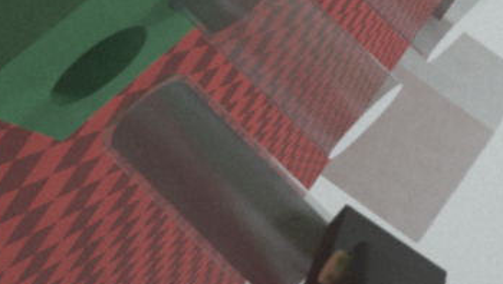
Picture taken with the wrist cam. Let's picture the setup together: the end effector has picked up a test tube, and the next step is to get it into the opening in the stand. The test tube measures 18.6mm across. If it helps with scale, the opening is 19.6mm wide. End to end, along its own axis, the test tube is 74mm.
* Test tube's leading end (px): (143,107)
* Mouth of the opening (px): (100,66)
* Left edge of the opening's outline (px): (52,104)
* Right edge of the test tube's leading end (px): (181,75)
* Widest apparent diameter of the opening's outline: 121 px
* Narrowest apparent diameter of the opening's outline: 39 px
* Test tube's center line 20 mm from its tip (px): (221,185)
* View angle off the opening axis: 69.7°
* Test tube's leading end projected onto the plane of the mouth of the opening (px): (102,66)
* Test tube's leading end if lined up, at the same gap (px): (142,107)

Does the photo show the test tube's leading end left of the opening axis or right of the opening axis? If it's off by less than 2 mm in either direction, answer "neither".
neither

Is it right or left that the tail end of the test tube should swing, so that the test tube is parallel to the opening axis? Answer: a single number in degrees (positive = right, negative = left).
-0.2
